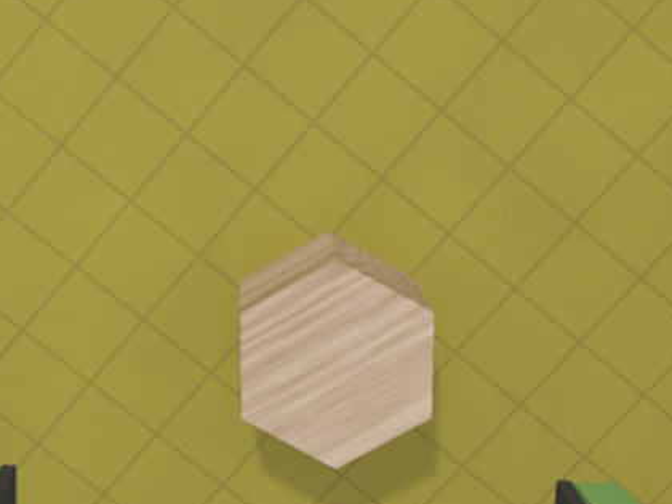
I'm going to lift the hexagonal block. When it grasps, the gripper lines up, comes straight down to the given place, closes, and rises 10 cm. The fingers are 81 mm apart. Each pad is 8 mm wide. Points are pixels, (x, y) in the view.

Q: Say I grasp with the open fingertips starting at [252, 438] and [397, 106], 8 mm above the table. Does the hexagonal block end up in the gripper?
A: Yes
